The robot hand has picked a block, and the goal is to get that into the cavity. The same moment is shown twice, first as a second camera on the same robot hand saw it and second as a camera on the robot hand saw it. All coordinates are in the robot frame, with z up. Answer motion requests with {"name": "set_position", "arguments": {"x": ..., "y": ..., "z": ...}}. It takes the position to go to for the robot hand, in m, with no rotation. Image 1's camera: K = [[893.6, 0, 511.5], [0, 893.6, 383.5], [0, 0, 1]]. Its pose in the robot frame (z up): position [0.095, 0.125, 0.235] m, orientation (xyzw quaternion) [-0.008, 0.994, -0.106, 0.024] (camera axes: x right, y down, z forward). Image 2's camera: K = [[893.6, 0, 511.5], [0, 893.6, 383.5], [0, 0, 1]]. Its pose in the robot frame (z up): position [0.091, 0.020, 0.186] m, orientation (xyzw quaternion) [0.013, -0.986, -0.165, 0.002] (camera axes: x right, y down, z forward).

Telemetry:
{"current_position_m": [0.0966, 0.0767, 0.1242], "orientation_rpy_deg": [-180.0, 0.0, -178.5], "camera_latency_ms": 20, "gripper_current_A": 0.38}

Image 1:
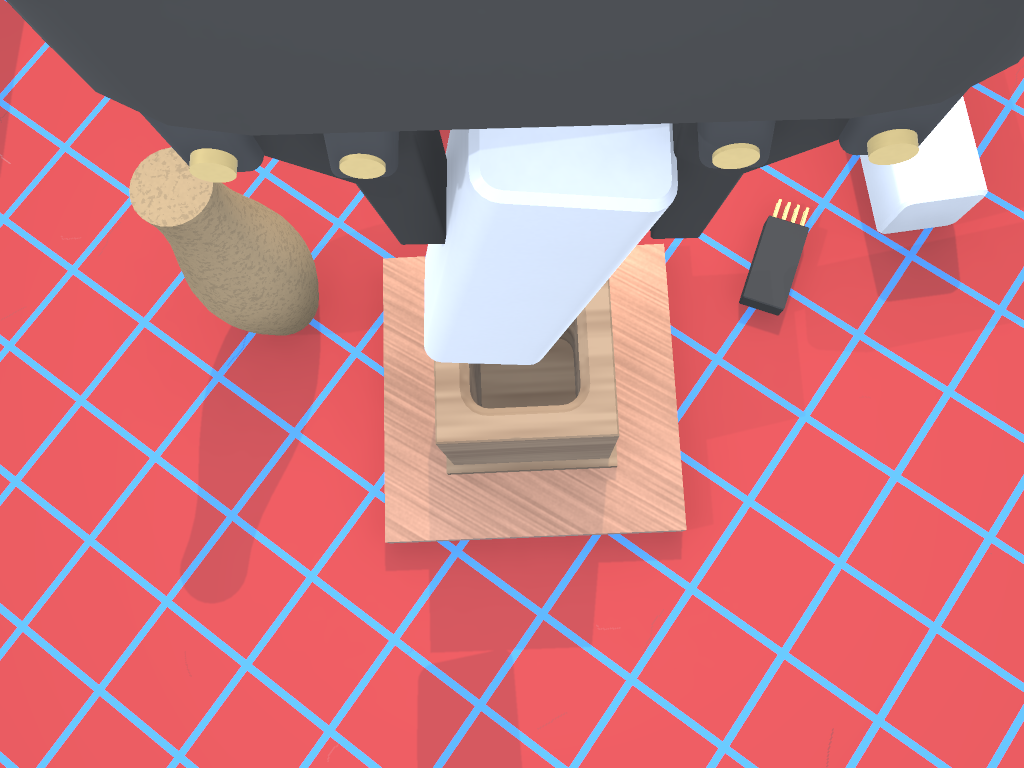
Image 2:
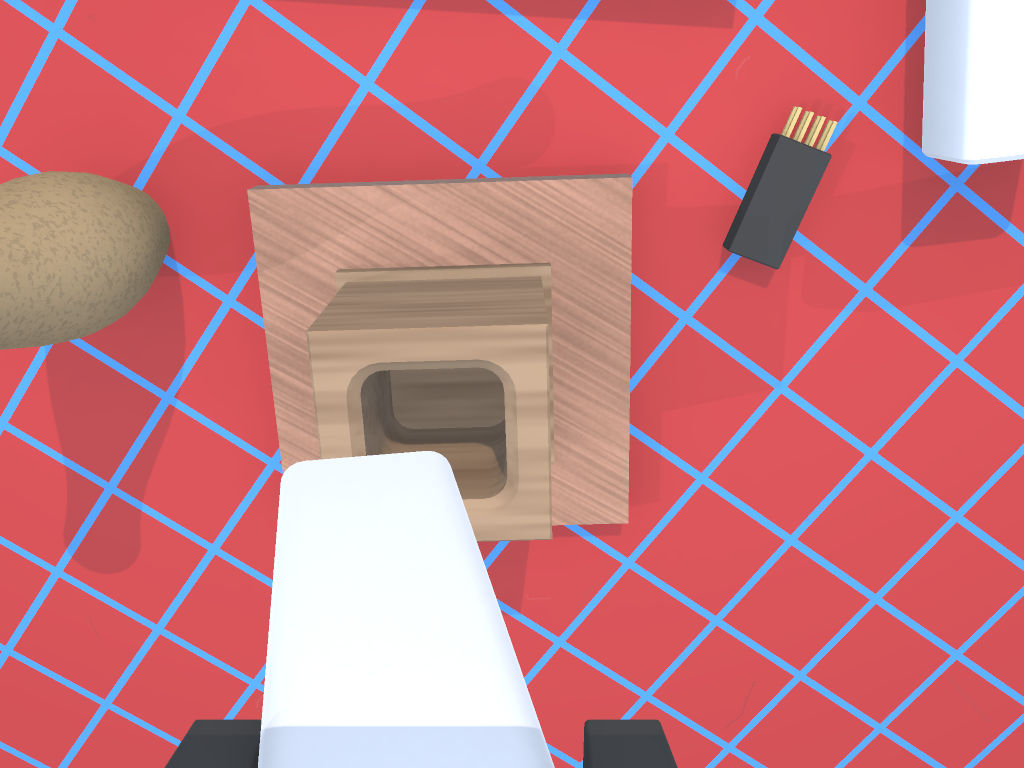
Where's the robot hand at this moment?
[0.0966, 0.0767, 0.1242]
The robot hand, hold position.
{"name": "set_position", "arguments": {"x": 0.0966, "y": 0.0767, "z": 0.1242}}
